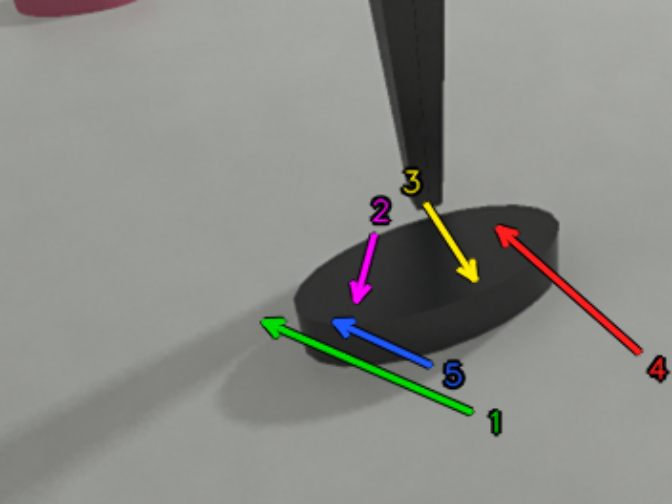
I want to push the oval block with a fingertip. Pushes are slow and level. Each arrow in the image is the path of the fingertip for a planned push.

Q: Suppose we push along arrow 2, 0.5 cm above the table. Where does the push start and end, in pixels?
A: From [374, 235] to [356, 299]

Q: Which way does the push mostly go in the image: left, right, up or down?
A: down

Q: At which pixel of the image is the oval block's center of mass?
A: [436, 278]

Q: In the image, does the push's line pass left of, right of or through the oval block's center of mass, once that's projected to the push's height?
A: Left of it

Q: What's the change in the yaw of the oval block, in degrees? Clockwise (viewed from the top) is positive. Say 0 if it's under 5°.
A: -26
